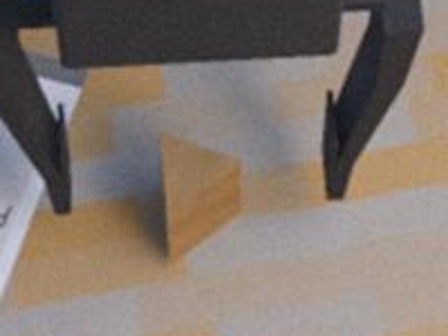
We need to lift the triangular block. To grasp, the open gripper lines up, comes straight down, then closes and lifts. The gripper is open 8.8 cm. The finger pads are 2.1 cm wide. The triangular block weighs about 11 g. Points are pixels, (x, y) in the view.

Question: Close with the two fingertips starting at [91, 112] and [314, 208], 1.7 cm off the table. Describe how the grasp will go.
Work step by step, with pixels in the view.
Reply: Way in: clear.
The fingers overlap it by 2.3 cm from their tips.
Width at the pads: 3.0 cm
Once gripped, the pads press on it head-on.
Weight: about 11 g
Center of mass: [189, 195], 0.9 cm horizontally from the middle of where it's gripped
The pads can hold that.
Answer: It's held firmly, and lifts cleanly.
